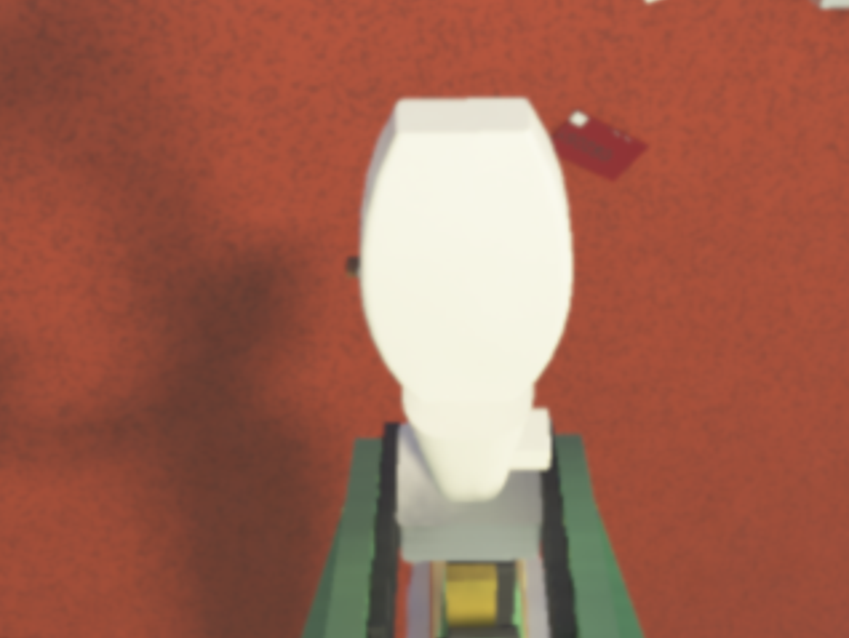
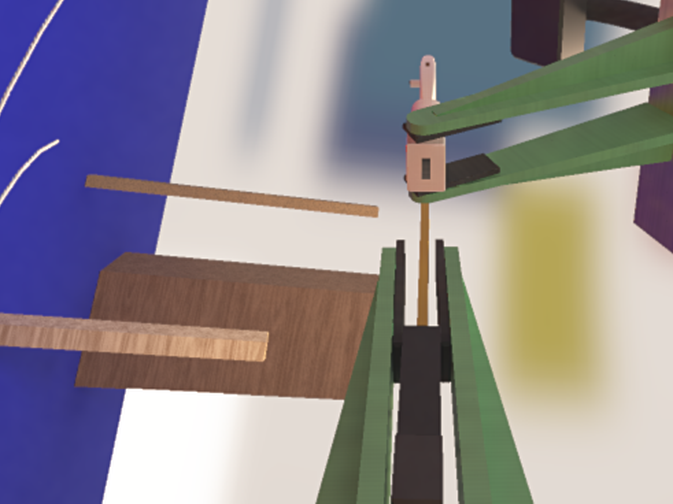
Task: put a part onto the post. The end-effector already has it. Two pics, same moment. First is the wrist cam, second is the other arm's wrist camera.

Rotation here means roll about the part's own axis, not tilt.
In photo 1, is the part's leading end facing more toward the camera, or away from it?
away
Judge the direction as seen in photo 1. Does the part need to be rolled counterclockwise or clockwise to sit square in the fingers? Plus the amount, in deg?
0.0°
